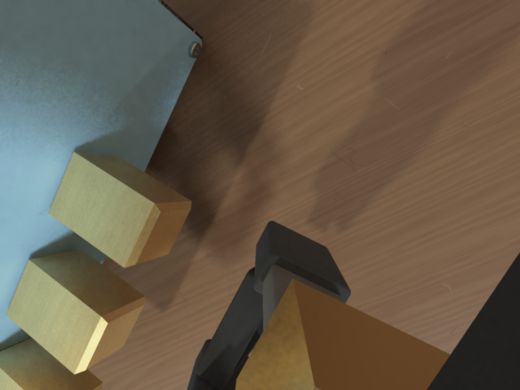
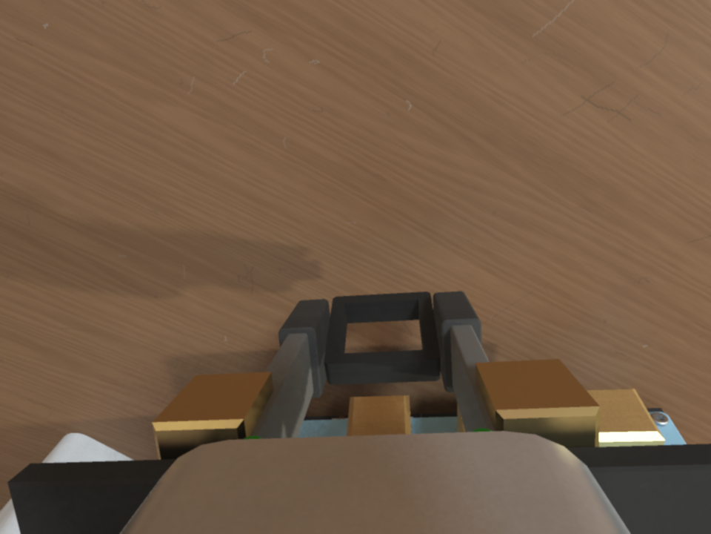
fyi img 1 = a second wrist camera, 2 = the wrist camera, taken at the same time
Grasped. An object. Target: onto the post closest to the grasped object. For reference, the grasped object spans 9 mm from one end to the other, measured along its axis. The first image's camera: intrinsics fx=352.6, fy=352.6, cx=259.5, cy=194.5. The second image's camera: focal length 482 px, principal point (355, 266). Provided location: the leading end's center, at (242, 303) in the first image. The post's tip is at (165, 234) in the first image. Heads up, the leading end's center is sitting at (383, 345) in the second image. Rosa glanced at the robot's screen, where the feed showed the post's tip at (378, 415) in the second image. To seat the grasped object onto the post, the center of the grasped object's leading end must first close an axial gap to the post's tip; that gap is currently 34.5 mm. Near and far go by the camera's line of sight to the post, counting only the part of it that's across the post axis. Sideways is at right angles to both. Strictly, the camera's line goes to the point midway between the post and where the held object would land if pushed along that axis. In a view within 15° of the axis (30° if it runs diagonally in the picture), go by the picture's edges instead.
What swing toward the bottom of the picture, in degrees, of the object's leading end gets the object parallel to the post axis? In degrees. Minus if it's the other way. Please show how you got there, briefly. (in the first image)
Leading end at (242, 303)
10 mm back along its center line: (269, 322)
If it were straight, that would be at (269, 322)
The difference has a component of 0.3 px toward the bottom of the picture
At about 3.44 px/mm, that's 0.3 / 3.44 = 0.1 mm
Its back end leans asin(0.1 / 10) = 1° that way, so its leading end points toward the top of the picture
Answer: 1

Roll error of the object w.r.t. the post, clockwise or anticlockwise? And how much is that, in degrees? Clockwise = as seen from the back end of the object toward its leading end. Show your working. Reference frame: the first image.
Across its leading end, its midline runs from (218, 347) to (267, 257)
Matched to the post, that would run from (218, 347) to (268, 257)
So it's rolled about 1° anticlockwise
Answer: anticlockwise, 1 deg

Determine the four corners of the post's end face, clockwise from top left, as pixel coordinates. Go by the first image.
(160, 211), (190, 208), (168, 254), (135, 264)

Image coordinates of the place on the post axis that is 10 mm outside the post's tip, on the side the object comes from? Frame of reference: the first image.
(188, 250)

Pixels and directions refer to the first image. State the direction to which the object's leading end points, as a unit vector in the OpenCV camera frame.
[-0.83, -0.48, 0.27]

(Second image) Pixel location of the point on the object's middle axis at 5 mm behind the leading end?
(382, 333)

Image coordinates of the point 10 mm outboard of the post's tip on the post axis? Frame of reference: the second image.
(376, 396)

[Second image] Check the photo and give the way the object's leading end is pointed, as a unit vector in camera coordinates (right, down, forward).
[0.10, 0.85, 0.53]

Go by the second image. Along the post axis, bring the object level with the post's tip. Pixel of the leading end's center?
(389, 418)

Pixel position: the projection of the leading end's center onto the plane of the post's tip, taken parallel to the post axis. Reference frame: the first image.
(157, 245)

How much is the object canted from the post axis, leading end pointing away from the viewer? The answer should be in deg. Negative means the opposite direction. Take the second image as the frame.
1

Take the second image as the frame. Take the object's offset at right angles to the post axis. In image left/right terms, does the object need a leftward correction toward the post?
Yes

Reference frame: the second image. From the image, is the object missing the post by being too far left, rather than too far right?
No
